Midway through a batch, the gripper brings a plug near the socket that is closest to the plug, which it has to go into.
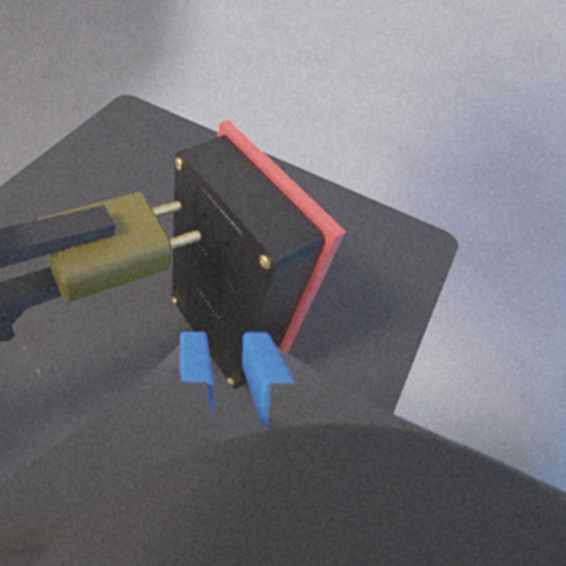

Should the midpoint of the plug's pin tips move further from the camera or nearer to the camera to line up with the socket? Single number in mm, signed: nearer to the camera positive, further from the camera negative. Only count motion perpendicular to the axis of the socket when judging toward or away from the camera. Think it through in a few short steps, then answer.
Tip at (189,220), socket at (217,232)
Gap along the axis ≈ 11.6 mm
Pushed straight in, it lands at (211,210)
Its miss has a component of 2.7 px nearer to the camera
Scale that way ≈ 0.93 px/mm
Offset = 2.7 / 0.93 = 2.9 mm
=> -2.9

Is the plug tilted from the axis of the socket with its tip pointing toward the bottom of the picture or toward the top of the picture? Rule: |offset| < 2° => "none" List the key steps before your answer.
Tip at (189,220)
50 mm back along its center line: (80,252)
If it were straight, that would be at (85,264)
The difference has a component of 13.3 px toward the top of the picture
At about 2.46 px/mm, that's 13.3 / 2.46 = 5.4 mm
Its back end leans asin(5.4 / 50) = 6° that way, so its tip points toward the bottom of the picture
=> Down

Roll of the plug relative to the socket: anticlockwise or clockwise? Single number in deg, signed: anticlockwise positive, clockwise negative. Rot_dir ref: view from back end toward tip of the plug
-2

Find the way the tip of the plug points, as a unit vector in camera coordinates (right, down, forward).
[0.89, -0.30, 0.35]

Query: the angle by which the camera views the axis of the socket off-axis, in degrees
65
